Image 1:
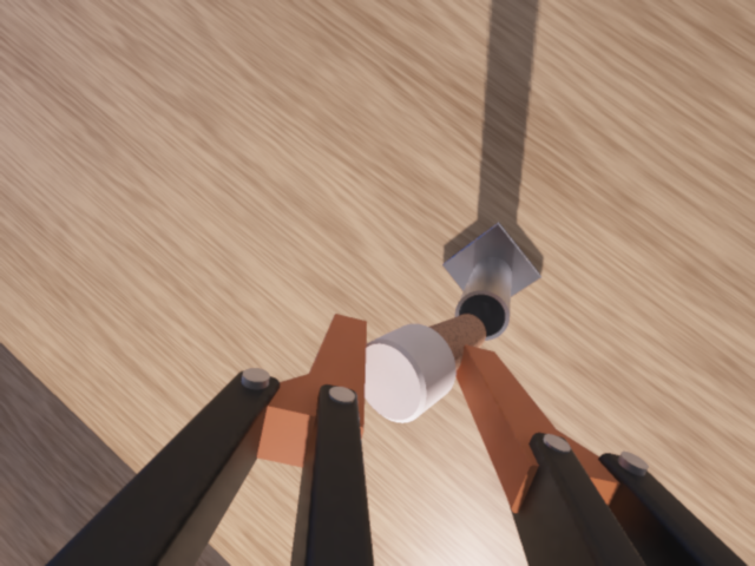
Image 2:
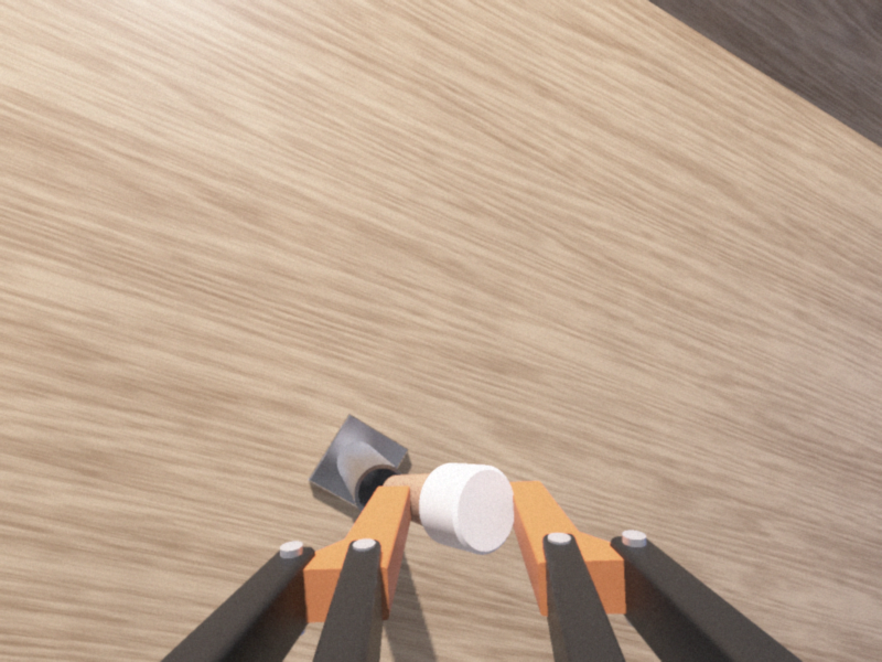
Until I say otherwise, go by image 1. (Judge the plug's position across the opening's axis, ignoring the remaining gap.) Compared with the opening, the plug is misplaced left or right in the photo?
Left
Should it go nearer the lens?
Yes
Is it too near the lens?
No
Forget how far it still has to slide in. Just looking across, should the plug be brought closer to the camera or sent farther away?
closer
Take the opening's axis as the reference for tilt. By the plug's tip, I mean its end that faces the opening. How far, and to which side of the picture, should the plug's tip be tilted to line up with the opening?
20° to the left
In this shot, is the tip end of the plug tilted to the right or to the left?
It's tilted to the right.
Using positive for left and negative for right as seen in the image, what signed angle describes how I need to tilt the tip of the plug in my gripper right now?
20°
